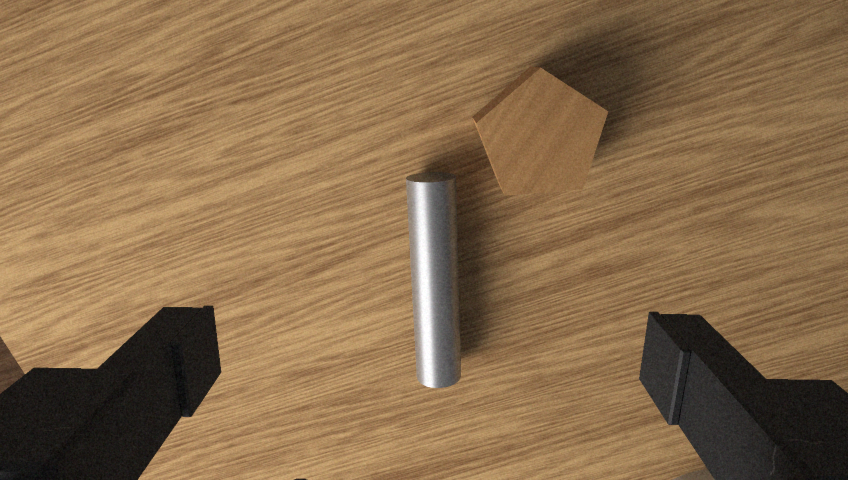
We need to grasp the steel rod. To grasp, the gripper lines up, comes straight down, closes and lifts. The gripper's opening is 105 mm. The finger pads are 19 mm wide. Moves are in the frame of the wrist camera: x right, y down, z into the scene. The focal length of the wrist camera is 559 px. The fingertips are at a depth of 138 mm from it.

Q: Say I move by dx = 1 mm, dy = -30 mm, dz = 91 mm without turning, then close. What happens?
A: It's held firmly, and lifts cleanly.

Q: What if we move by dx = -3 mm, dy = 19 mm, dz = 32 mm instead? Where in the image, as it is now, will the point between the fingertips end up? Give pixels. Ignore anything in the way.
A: [419, 386]

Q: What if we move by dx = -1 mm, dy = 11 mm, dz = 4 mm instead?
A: [424, 381]

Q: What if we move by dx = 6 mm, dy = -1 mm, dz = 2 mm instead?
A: [452, 337]

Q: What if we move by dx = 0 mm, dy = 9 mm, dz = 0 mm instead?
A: [429, 379]

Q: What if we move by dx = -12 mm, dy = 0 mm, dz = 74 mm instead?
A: [396, 306]

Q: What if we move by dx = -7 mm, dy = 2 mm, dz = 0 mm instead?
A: [403, 349]

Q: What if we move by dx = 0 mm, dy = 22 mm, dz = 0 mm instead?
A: [429, 431]
